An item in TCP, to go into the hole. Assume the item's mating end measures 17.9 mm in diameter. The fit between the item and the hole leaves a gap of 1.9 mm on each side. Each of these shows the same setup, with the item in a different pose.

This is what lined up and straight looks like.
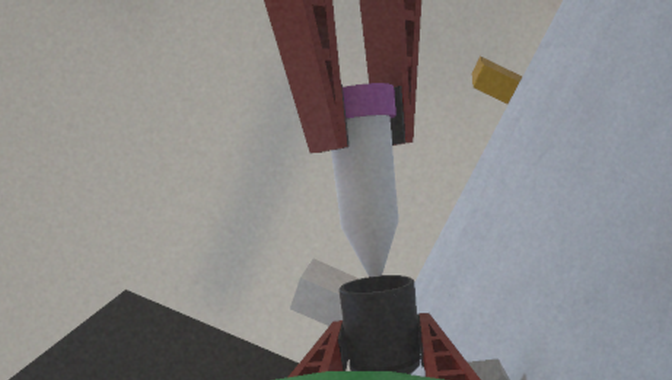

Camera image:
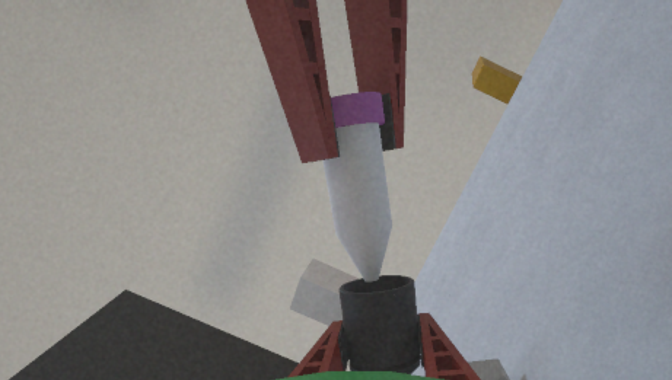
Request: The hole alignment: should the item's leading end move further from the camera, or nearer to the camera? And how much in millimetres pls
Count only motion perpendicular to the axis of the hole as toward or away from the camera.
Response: 1 mm nearer
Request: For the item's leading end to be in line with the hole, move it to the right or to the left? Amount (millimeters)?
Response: 1 mm right
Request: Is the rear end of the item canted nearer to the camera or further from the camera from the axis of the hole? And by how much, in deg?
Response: 0°
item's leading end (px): (371, 279)

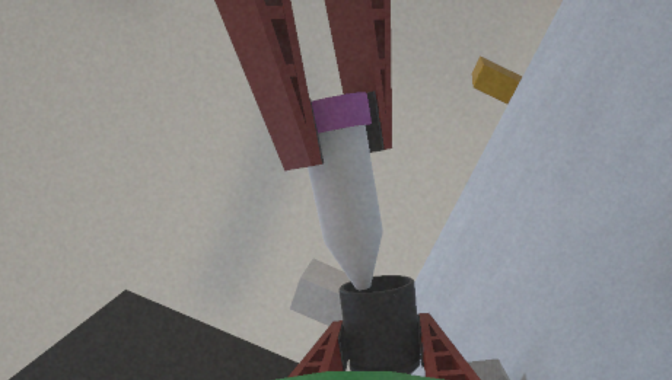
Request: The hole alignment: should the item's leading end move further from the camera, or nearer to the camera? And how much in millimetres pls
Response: 5 mm further
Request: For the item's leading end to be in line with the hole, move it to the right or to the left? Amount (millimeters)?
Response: 4 mm right
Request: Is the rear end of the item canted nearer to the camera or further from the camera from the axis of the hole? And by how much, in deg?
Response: 3° nearer
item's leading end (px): (363, 287)

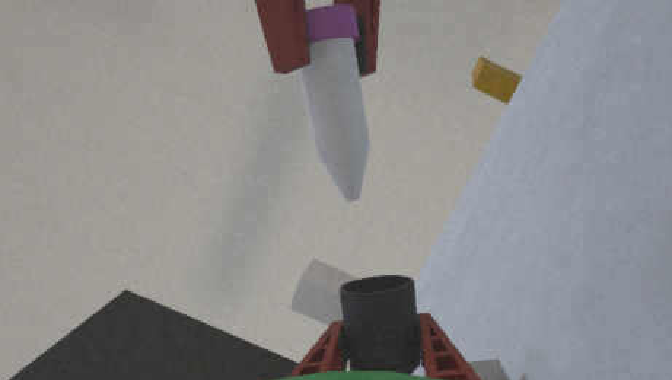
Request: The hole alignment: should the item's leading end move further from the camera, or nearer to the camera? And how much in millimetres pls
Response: 17 mm nearer
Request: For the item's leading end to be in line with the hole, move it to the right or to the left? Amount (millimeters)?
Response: 5 mm right
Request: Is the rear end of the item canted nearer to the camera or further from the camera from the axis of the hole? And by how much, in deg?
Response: 4° nearer
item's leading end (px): (352, 200)

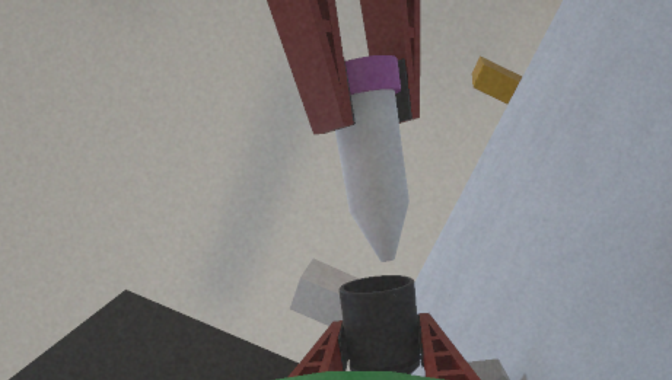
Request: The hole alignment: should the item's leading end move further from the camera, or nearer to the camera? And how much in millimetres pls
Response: 4 mm further
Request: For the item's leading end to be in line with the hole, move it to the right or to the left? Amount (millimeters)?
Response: 4 mm left
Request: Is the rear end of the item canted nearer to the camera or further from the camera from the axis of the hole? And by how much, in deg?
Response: 0°
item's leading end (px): (387, 260)
